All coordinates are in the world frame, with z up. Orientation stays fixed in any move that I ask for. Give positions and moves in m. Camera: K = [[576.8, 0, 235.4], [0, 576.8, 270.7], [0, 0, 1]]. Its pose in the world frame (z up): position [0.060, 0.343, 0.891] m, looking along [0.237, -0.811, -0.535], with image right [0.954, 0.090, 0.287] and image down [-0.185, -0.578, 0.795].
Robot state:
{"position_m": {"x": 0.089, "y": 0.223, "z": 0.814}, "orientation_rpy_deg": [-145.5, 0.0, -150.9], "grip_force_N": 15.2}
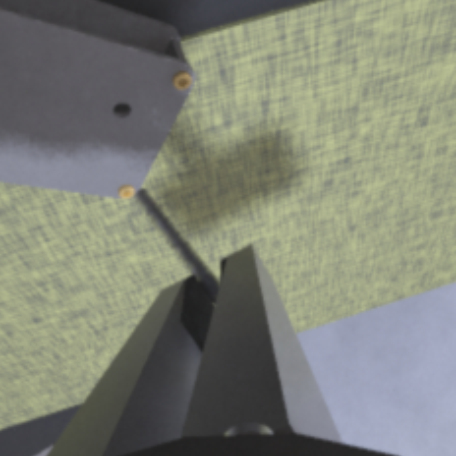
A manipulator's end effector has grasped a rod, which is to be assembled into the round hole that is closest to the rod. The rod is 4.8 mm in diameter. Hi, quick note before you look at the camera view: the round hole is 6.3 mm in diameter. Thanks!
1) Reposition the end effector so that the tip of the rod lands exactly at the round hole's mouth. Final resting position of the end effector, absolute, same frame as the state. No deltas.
{"x": 0.091, "y": 0.218, "z": 0.770}
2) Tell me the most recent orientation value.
[-145.5, 0.0, -150.9]
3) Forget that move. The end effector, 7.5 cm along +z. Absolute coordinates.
{"x": 0.089, "y": 0.223, "z": 0.889}
